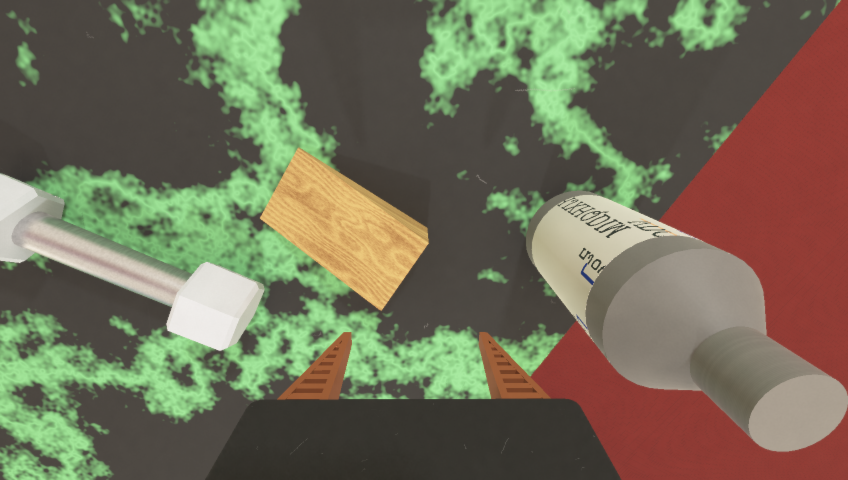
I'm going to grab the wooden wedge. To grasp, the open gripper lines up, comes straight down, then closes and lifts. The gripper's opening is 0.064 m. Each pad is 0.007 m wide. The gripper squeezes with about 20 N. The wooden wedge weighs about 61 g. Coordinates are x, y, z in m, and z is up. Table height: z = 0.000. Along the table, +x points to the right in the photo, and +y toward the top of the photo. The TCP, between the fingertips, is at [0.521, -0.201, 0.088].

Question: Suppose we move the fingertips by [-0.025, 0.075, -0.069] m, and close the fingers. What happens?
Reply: The fingers miss it, and close on air.

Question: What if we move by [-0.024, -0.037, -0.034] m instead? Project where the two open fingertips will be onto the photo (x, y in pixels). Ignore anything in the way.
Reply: [326, 358] and [429, 358]

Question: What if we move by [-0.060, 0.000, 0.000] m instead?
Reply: [230, 339] and [359, 339]

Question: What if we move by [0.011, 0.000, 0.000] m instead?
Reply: [374, 338] and [501, 338]
